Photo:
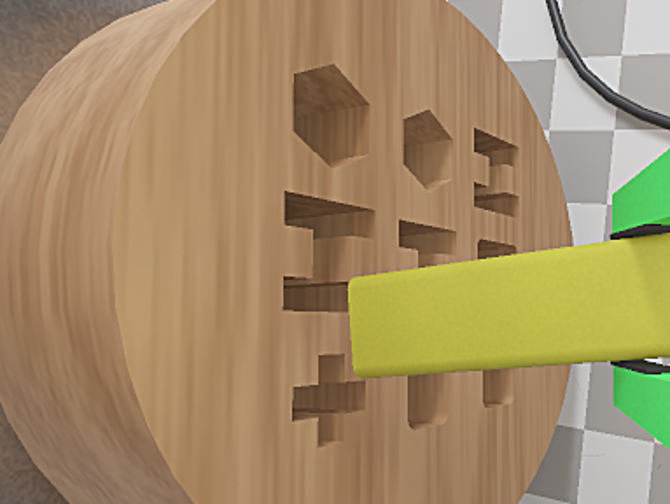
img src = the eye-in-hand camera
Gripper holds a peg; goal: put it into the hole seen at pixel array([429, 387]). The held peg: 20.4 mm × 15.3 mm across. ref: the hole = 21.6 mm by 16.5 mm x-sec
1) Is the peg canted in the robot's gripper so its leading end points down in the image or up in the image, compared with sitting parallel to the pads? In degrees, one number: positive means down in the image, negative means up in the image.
+5
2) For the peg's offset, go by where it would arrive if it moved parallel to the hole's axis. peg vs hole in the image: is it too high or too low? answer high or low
high
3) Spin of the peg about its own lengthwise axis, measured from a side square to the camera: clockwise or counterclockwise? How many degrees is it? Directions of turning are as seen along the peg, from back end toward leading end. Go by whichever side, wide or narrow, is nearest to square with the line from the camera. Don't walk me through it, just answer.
Clockwise, 2 degrees
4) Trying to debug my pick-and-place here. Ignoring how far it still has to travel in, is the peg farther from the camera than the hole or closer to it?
Closer
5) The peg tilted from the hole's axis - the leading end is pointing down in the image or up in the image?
Down
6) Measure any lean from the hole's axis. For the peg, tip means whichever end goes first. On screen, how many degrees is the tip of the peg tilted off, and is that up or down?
3°, down
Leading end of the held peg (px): [379, 326]
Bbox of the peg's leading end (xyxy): [346, 276, 408, 380]
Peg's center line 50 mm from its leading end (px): [594, 304]
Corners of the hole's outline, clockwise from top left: [407, 348], [448, 347], [448, 423], [407, 431]
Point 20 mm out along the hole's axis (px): [490, 388]
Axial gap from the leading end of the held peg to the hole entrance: 21 mm
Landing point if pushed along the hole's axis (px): [304, 328]
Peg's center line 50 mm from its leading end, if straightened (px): [594, 320]
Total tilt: 3 degrees
